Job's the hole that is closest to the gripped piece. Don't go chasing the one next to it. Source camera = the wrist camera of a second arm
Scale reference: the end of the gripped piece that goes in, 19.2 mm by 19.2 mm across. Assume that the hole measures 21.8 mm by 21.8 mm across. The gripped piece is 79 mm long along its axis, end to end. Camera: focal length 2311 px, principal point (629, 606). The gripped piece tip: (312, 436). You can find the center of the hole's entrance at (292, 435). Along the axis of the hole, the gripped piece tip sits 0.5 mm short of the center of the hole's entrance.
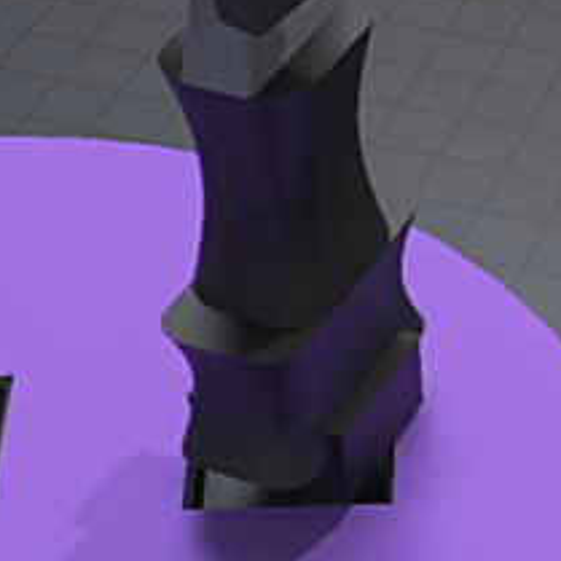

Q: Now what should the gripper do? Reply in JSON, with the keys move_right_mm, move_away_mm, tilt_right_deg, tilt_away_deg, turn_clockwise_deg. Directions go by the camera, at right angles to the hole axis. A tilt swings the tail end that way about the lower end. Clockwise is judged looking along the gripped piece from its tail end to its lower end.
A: {"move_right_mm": -2.3, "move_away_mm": 1.2, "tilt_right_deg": 0, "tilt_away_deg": -2, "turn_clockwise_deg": -25}
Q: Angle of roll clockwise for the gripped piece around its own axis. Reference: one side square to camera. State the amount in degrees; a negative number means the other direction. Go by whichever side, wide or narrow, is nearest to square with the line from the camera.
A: 32
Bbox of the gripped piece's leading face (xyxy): [204, 370, 418, 506]
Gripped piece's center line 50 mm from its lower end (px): (270, 57)
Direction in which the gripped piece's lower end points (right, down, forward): [-0.01, 0.70, 0.71]
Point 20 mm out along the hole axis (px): (274, 300)
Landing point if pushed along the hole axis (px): (313, 439)
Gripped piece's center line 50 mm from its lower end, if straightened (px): (268, 66)
